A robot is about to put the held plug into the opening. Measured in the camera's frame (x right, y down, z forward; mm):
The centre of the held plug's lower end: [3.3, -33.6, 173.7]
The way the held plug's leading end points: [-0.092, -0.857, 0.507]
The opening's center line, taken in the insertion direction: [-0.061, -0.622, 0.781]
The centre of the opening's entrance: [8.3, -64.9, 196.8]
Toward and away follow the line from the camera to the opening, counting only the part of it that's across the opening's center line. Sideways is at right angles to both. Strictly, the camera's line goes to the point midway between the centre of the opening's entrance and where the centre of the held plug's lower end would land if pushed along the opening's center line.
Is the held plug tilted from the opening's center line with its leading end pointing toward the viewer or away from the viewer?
Toward
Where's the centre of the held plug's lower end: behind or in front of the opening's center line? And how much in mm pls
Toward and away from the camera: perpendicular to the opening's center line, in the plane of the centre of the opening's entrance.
8.3 mm behind
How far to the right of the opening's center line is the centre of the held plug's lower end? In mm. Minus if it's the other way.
-9.2
